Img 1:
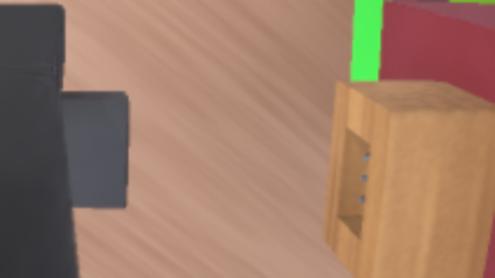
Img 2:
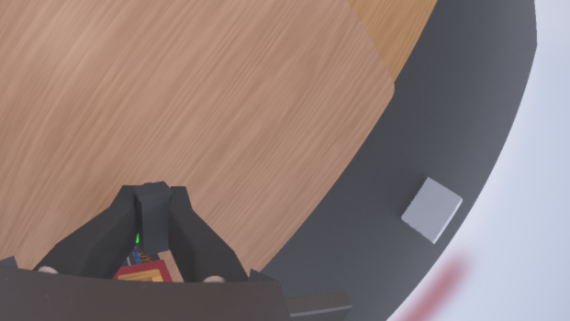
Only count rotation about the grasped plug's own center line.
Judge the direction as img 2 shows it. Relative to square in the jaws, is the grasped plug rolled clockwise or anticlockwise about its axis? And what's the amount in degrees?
anticlockwise, 24 degrees

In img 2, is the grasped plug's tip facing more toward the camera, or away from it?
away

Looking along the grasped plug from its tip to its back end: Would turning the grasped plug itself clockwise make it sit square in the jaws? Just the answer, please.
no
